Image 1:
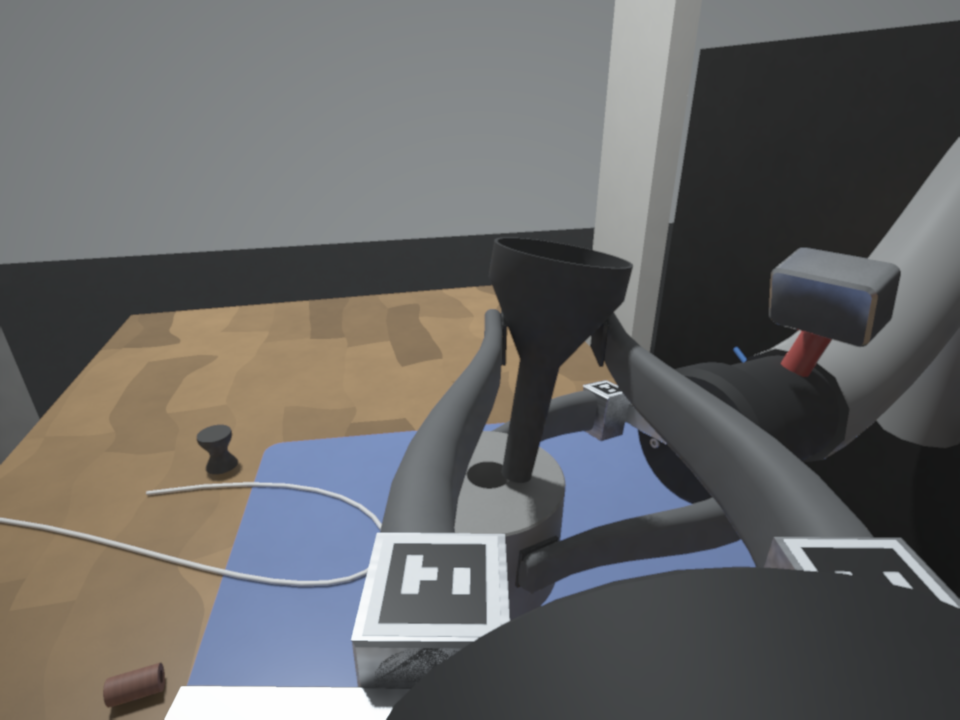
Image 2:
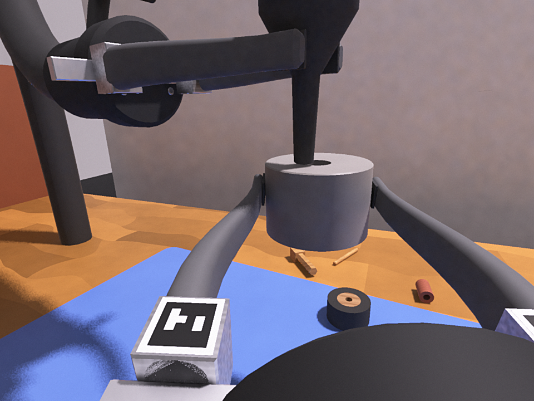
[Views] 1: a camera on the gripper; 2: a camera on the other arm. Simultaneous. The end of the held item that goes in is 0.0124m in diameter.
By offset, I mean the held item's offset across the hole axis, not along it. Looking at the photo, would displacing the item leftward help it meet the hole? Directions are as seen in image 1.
Yes
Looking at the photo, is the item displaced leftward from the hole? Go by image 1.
No
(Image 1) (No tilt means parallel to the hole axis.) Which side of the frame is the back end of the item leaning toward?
Right
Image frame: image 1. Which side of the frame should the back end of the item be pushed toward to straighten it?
Left
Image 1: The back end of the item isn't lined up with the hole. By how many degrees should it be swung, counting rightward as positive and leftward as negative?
-8.1°
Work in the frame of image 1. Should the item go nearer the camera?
No
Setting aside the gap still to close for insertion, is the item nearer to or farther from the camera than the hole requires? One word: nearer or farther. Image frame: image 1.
nearer
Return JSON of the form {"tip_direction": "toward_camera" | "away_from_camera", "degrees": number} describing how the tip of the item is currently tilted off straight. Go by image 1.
{"tip_direction": "toward_camera", "degrees": 6.1}
